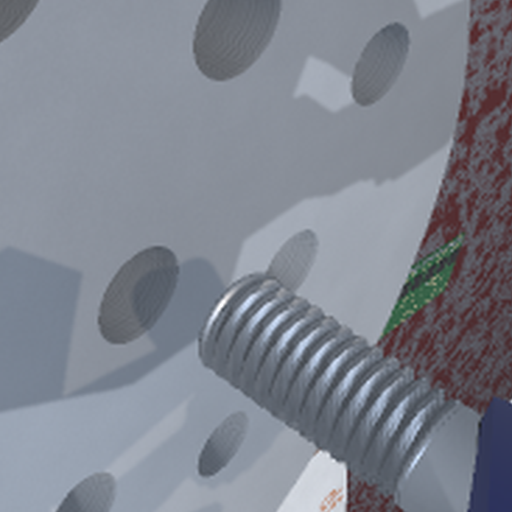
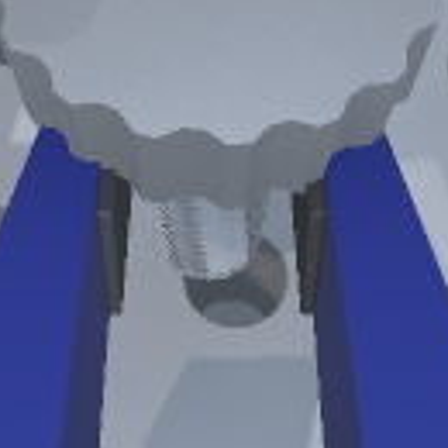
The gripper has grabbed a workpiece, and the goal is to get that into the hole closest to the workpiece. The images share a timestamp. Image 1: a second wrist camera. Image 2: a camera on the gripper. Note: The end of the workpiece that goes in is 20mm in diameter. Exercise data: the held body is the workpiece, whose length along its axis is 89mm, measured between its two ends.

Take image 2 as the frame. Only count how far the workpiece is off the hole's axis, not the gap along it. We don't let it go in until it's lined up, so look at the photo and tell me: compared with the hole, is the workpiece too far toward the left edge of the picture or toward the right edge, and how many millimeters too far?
Toward the left edge, 5.8 mm
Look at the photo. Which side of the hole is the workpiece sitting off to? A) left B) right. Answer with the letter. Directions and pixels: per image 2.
A
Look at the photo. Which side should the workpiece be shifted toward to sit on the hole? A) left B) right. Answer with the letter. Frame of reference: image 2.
B
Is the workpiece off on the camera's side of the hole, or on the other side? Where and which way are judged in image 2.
the other side
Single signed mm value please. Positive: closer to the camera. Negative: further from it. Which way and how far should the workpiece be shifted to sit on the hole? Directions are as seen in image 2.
2.4
